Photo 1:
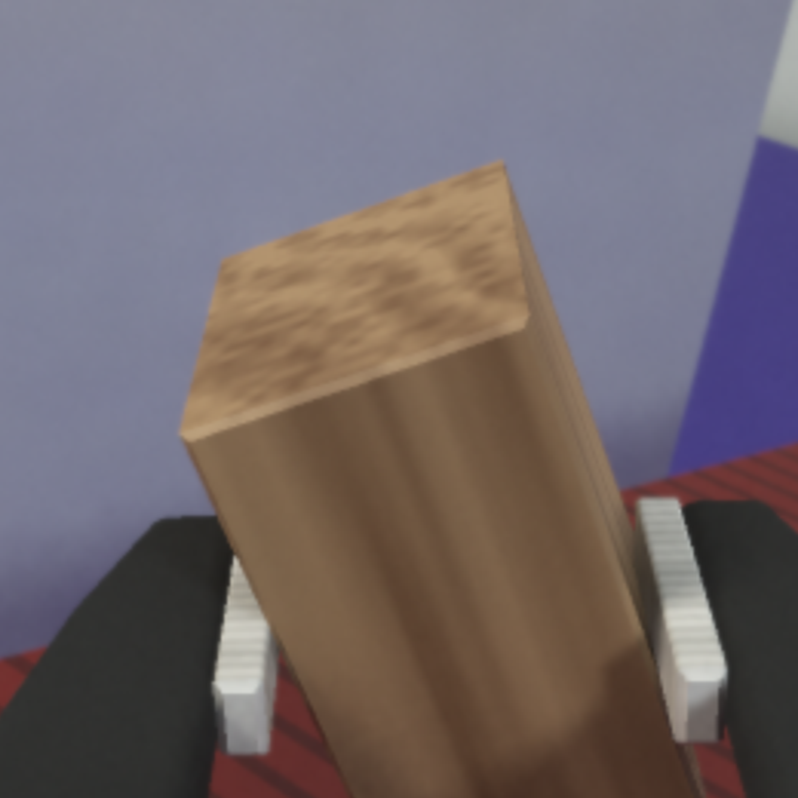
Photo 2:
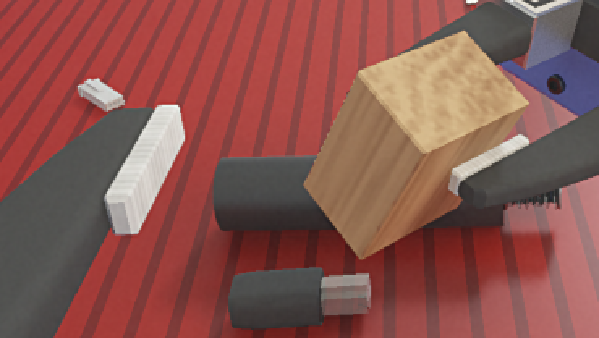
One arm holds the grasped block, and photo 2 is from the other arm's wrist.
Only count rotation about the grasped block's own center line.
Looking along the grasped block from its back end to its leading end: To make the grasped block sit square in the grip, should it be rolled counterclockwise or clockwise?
Clockwise
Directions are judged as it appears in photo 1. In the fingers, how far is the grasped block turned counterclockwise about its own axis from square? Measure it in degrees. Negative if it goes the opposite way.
+18
